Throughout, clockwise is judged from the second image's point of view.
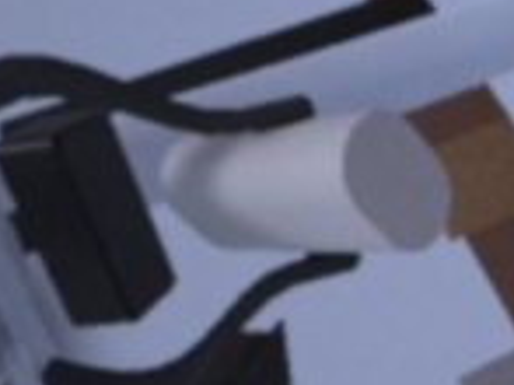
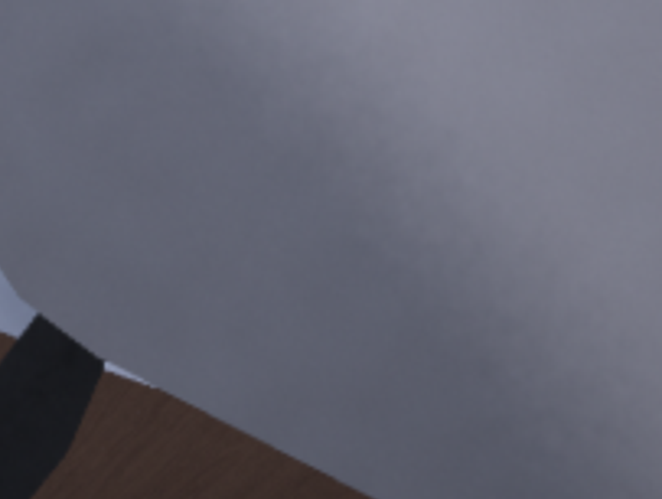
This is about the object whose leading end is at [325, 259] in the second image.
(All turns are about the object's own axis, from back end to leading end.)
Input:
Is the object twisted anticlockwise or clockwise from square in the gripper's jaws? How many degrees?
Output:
24 degrees clockwise
